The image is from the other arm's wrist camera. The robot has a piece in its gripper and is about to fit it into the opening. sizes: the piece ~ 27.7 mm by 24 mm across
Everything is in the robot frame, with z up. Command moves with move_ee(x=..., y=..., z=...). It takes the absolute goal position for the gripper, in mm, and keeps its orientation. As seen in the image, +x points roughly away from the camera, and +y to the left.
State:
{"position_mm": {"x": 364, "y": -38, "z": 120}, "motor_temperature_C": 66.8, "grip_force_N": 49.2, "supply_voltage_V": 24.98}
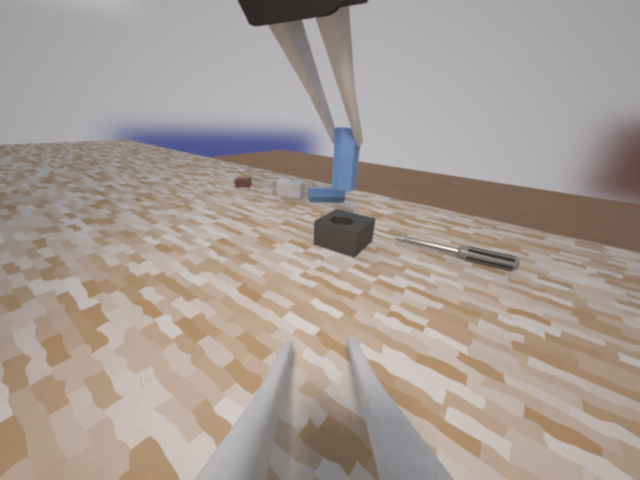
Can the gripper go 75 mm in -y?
move_ee(x=364, y=-113, z=120)
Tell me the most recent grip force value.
49.2 N
